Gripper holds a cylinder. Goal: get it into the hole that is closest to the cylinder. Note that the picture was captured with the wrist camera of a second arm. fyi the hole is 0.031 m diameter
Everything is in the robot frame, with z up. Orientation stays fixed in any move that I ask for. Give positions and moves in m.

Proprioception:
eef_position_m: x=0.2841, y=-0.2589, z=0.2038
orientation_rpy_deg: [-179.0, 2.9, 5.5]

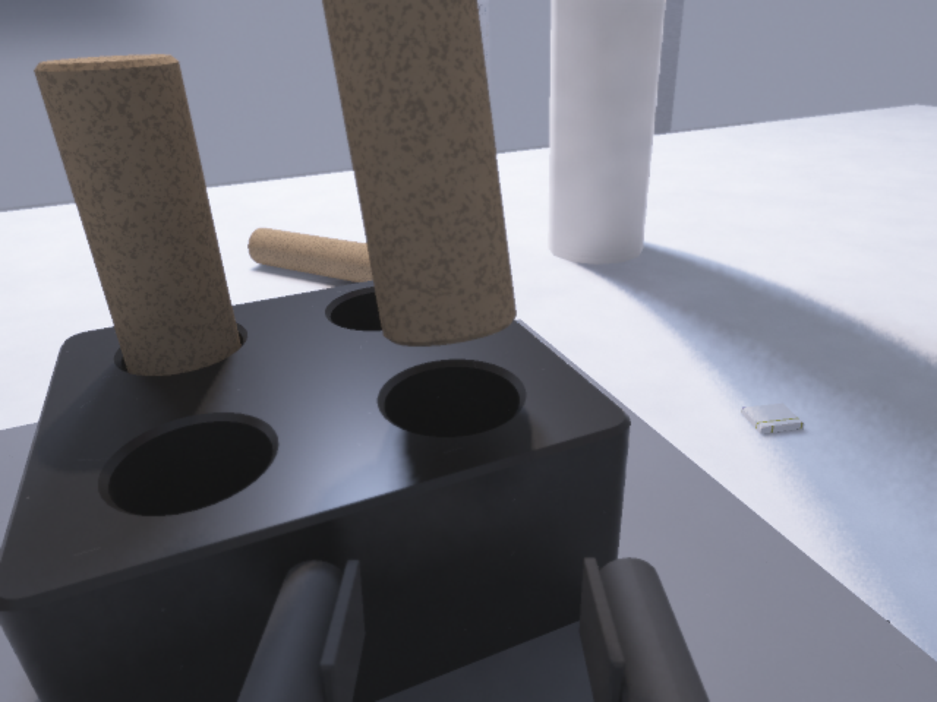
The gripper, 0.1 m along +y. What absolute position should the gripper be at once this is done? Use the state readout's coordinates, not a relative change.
x=0.2841, y=-0.1589, z=0.2038
